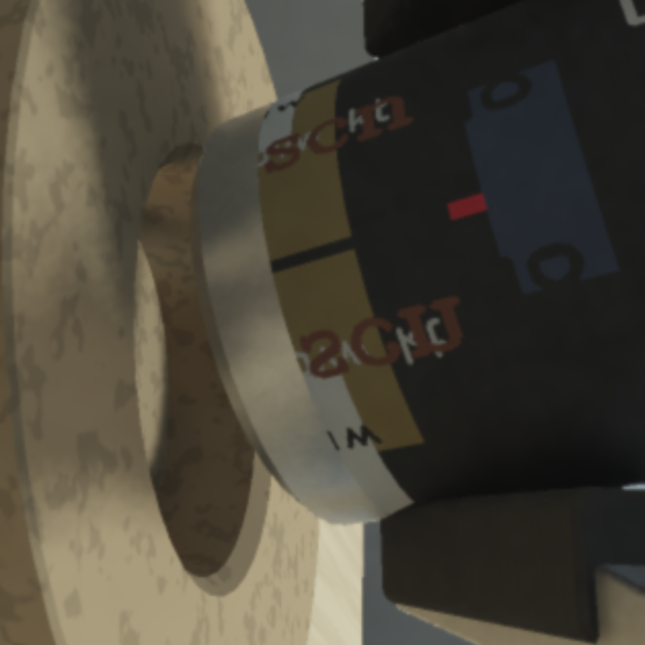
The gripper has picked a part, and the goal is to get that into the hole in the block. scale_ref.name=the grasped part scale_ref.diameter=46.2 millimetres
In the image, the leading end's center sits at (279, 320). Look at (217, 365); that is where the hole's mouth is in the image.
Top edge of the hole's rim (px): (201, 162)
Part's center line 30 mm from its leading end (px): (579, 240)
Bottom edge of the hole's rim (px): (233, 573)
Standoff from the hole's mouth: 8.3 mm
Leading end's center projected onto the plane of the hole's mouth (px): (207, 326)
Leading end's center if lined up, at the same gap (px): (288, 361)
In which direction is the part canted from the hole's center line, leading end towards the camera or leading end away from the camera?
Away
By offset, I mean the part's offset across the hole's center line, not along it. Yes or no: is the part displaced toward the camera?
Yes
